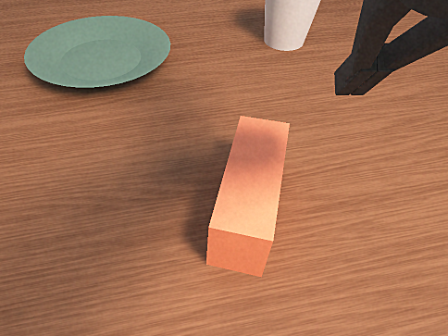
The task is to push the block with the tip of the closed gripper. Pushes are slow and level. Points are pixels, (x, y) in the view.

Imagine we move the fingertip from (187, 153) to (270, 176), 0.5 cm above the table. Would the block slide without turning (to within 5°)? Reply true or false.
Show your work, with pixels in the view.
In the view, it goes mostly right.
The center of mass is at (250, 190). Projected to the push's height, it's at (247, 205).
The push's line passes above the center of mass.
Pushing right, above the center of mass, turns it clockwise.
Answer: false
